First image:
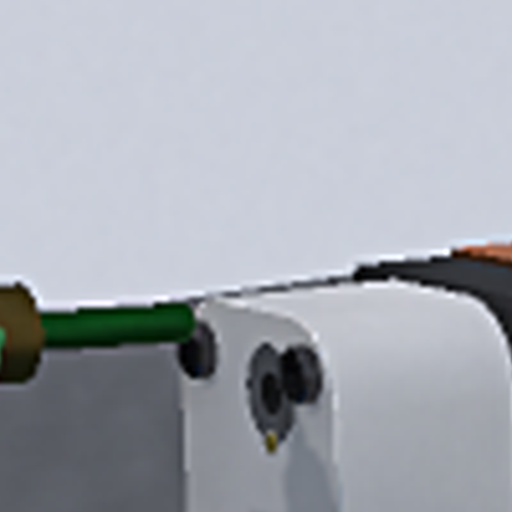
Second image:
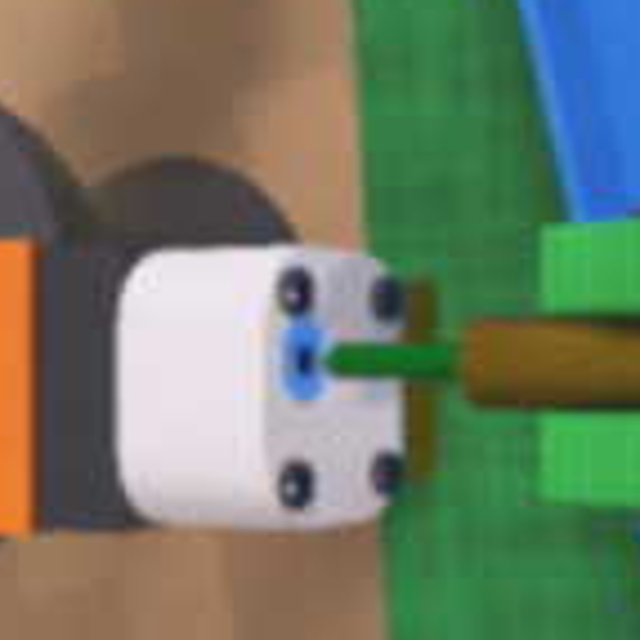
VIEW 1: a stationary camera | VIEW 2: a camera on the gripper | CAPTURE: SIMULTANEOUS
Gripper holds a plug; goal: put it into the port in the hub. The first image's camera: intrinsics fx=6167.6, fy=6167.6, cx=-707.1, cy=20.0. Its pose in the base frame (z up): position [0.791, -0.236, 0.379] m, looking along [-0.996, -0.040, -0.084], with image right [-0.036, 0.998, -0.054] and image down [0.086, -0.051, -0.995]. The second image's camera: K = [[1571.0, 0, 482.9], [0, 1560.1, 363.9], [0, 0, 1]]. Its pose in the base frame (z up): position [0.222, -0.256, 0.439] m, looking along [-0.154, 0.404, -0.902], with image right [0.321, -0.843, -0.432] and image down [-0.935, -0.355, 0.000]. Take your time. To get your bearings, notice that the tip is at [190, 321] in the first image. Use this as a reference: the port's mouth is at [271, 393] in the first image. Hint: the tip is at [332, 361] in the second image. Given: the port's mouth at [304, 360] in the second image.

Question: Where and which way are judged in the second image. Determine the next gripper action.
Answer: Shift the plug 8 mm farther from the camera. Then push it straight in.
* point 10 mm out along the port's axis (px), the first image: [179, 403]
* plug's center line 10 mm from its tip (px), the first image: [96, 327]
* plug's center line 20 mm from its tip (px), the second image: [498, 363]
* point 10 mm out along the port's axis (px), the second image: [381, 360]
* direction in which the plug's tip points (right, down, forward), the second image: [-0.89, -0.01, 0.46]
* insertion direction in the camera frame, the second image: [-0.90, 0.00, 0.43]
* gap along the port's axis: 8 mm
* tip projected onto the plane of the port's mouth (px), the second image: [265, 361]
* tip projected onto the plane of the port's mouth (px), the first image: [267, 313]
